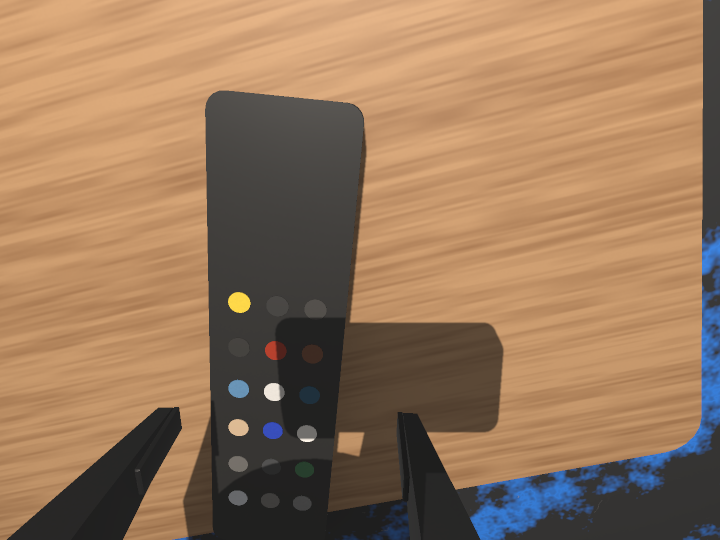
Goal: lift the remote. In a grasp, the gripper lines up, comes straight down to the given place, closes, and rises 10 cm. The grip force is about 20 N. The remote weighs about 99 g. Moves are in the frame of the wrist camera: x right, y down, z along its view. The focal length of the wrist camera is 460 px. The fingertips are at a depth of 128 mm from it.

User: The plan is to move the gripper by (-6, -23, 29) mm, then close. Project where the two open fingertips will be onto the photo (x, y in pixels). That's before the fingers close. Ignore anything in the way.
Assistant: (196, 323) and (372, 327)

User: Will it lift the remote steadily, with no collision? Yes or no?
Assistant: Yes
